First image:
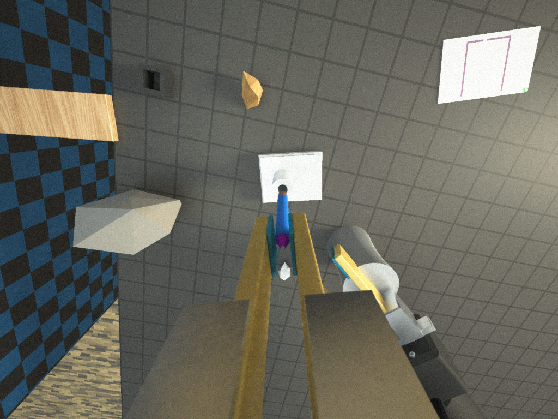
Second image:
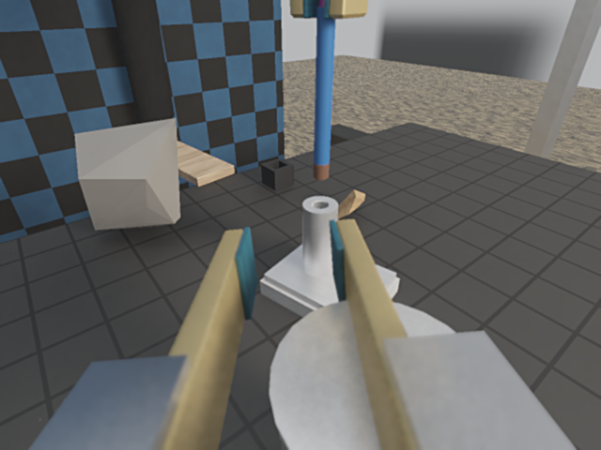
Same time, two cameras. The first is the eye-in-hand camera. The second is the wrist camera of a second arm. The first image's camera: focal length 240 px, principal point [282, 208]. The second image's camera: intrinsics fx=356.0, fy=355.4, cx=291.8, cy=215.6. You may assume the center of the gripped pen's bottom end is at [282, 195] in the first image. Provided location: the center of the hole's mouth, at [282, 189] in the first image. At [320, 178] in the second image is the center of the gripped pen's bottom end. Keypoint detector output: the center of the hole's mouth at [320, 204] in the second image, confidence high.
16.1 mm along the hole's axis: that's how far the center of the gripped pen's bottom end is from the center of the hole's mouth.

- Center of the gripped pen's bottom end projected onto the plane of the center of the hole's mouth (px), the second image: [319, 205]
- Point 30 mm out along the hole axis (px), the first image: [282, 200]
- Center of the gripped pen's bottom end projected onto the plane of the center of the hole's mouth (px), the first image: [282, 190]
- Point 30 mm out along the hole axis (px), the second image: [322, 152]
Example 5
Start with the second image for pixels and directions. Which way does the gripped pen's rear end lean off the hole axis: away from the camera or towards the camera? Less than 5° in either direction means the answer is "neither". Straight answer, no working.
neither
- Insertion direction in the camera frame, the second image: [0.01, 0.86, 0.52]
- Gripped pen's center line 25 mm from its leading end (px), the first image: [282, 206]
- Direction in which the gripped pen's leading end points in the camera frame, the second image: [0.01, 0.86, 0.52]
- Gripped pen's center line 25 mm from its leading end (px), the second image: [322, 130]
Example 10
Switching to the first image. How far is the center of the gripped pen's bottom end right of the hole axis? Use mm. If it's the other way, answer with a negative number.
0
